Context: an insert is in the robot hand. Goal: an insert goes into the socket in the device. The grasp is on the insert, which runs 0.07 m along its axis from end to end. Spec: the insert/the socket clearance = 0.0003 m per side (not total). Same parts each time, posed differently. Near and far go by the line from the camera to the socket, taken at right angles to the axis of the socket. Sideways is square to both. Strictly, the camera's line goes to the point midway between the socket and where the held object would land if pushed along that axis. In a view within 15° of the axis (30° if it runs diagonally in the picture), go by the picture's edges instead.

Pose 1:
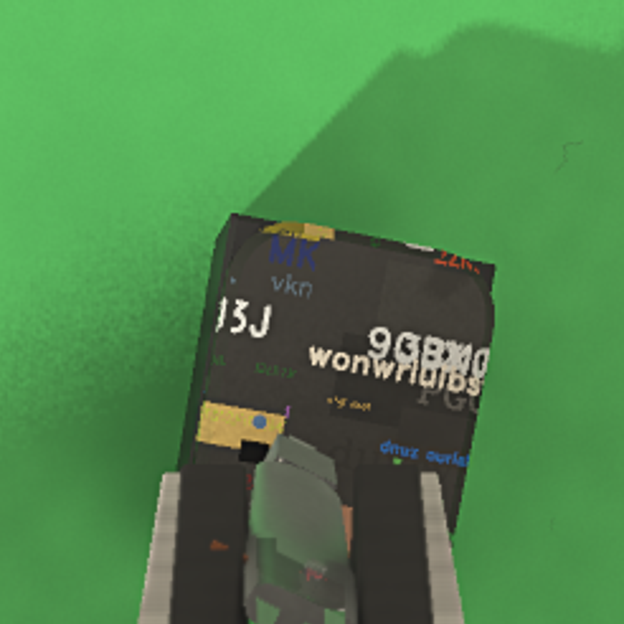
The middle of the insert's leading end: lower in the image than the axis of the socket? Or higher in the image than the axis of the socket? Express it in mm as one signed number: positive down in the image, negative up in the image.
-1.4

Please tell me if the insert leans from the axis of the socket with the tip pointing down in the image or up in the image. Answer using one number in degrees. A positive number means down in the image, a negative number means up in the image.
-8

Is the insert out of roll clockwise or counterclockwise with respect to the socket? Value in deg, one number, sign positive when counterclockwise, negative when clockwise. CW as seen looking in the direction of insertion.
-16

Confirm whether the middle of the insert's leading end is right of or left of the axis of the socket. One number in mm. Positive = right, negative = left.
2.9
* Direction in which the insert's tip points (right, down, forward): [0.00, -0.27, 0.96]

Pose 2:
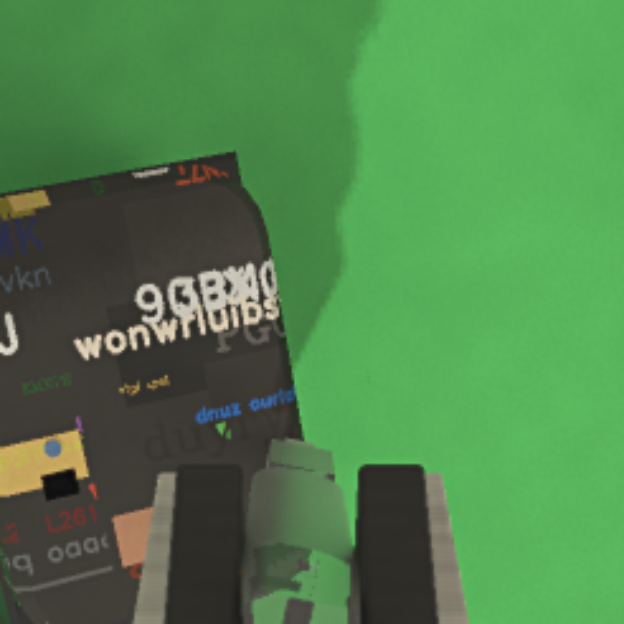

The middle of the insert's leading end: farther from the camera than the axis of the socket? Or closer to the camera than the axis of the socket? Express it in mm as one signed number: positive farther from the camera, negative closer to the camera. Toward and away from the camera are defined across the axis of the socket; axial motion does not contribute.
24.3

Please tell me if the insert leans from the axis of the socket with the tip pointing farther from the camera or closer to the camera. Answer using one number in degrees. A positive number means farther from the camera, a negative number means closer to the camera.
16

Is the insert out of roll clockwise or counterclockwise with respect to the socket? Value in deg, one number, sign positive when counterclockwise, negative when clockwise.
-22

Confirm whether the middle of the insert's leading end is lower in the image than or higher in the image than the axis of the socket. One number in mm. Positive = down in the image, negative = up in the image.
-16.7
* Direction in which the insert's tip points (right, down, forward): [0.00, -0.27, 0.96]

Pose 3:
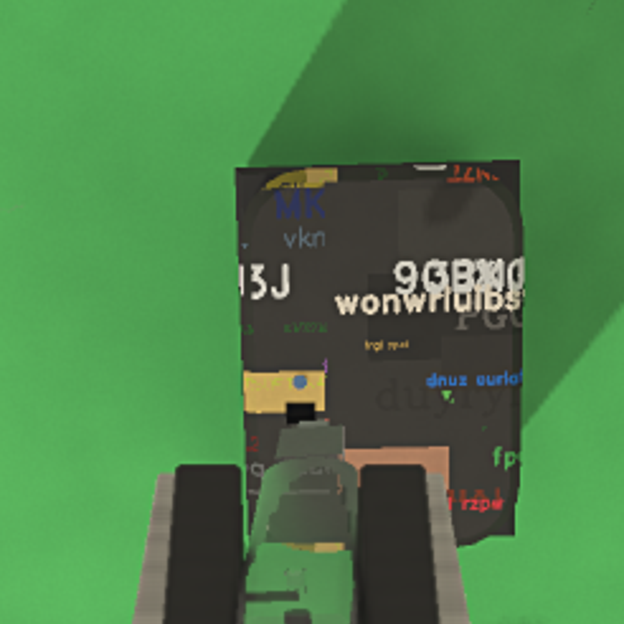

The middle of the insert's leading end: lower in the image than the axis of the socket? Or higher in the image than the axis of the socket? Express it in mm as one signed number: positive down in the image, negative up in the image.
-2.1

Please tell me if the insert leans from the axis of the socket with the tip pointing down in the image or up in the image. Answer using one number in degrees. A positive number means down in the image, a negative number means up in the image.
-3

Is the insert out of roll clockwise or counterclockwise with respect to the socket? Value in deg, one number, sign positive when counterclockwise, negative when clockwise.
2

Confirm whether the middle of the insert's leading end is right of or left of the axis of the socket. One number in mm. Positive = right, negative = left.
1.5
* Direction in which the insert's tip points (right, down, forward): [0.04, -0.32, 0.95]

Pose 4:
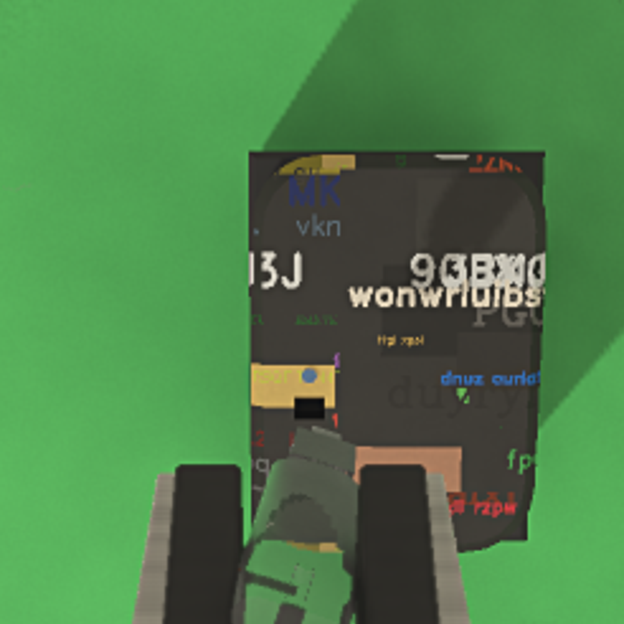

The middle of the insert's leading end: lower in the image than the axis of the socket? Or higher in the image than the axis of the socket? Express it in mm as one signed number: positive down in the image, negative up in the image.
0.8

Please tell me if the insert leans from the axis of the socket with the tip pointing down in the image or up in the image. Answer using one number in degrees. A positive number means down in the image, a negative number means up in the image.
-1

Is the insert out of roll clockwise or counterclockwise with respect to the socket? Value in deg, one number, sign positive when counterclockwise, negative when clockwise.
-18

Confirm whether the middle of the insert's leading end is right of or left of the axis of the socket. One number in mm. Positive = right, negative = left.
1.9
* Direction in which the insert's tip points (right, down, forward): [0.06, -0.29, 0.95]

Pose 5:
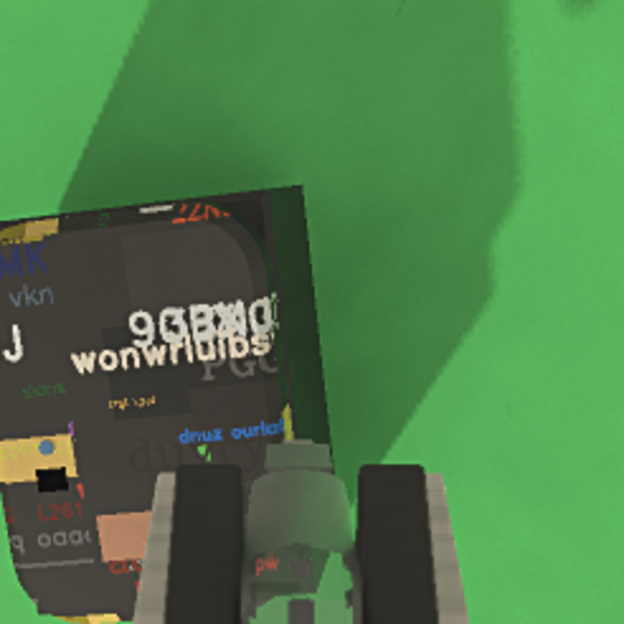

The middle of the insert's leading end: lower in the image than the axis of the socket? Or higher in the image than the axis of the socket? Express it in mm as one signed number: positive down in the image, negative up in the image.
-6.1

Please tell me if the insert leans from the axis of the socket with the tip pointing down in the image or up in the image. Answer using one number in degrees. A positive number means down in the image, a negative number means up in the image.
0

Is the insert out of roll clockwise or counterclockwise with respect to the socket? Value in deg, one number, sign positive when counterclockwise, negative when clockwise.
-7

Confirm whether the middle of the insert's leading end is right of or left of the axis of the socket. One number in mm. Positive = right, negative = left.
33.4
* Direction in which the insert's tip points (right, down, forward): [0.00, -0.27, 0.96]

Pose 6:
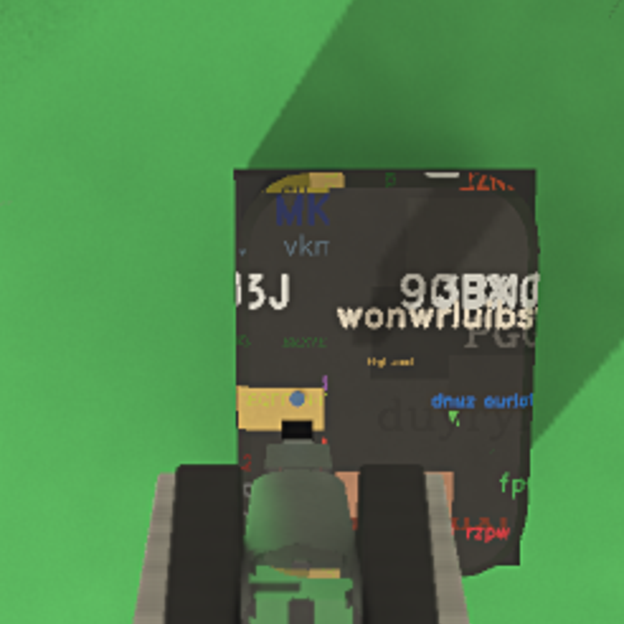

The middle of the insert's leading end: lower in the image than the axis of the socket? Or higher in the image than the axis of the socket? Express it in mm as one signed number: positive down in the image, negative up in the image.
0.0

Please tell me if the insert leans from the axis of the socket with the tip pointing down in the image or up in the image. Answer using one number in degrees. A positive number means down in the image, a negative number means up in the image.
0

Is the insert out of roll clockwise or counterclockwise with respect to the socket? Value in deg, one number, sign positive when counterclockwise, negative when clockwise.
0

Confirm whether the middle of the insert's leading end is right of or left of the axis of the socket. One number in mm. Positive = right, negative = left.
0.0
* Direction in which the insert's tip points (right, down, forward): [0.00, -0.27, 0.96]

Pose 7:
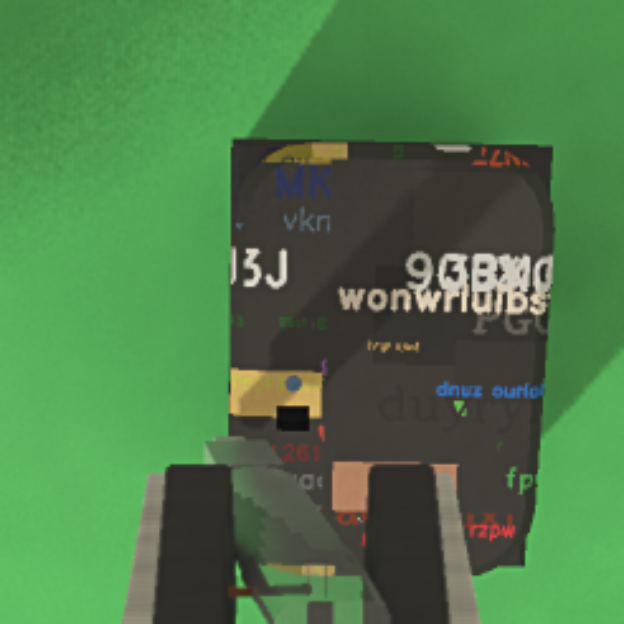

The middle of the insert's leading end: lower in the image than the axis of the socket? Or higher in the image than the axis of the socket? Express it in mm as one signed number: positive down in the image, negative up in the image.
2.9

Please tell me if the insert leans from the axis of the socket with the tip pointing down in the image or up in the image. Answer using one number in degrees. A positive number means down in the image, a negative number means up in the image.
-1

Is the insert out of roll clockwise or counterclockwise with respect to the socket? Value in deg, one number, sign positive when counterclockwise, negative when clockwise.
1

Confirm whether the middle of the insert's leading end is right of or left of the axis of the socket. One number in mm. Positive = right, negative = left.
-7.9
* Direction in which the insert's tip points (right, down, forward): [-0.16, -0.28, 0.95]

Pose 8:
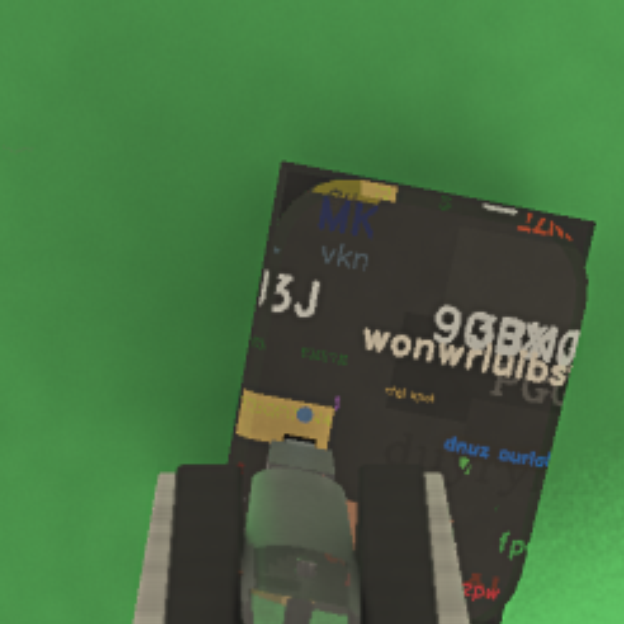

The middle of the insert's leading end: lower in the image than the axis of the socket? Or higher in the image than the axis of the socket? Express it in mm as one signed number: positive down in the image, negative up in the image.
0.1

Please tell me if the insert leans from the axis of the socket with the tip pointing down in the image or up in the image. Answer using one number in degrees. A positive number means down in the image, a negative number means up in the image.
0

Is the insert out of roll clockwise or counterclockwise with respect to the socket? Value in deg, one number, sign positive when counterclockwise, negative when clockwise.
0

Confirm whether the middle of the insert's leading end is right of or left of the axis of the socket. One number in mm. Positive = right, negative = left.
0.0
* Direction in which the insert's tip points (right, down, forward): [0.00, -0.27, 0.96]
